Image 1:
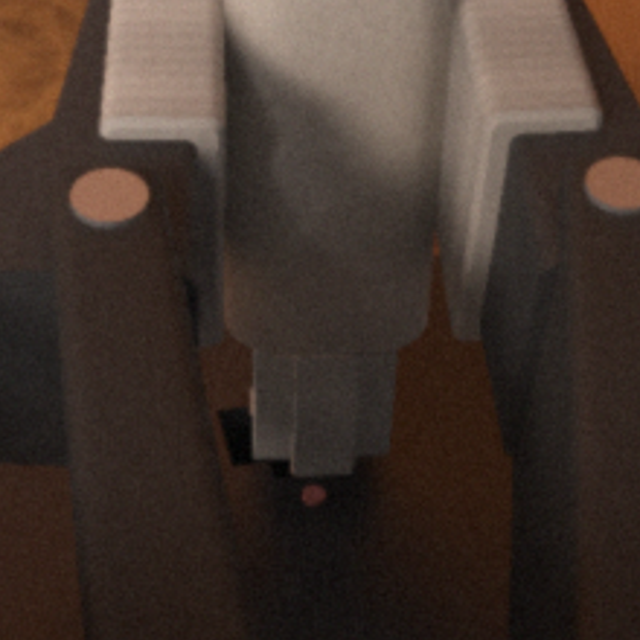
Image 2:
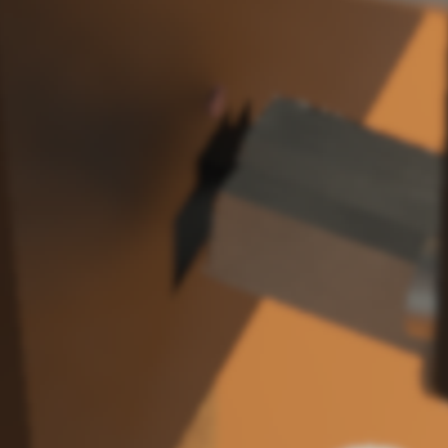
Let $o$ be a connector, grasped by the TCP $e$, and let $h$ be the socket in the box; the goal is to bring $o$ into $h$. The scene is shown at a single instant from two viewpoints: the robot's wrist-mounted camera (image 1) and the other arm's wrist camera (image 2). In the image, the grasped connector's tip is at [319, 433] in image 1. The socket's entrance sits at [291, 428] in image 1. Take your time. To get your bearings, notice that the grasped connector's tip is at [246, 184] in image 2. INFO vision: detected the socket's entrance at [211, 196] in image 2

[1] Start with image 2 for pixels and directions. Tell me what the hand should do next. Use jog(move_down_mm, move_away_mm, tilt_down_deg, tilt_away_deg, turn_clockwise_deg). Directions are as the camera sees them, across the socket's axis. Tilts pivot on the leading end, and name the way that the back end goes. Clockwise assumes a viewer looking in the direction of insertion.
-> jog(1.4, 3.9, -2, -1, -11)
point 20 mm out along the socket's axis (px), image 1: [294, 269]
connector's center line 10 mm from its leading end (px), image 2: [393, 239]
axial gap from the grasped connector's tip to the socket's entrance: 3.1 mm
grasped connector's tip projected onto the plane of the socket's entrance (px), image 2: [202, 170]
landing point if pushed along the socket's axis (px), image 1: [318, 455]
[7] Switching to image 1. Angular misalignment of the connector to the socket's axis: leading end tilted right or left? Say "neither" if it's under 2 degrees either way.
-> neither
